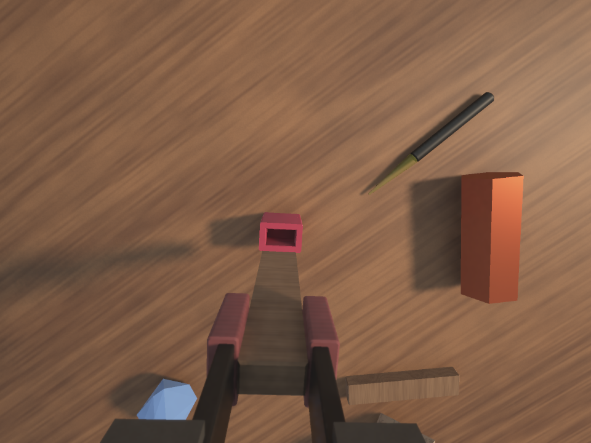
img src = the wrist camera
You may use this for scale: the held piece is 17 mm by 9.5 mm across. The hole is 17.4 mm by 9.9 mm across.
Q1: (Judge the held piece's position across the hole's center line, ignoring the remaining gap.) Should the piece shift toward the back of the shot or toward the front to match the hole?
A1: Toward the front
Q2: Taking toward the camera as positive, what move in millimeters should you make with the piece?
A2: 5.3 mm
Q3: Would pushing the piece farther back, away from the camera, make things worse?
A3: Yes
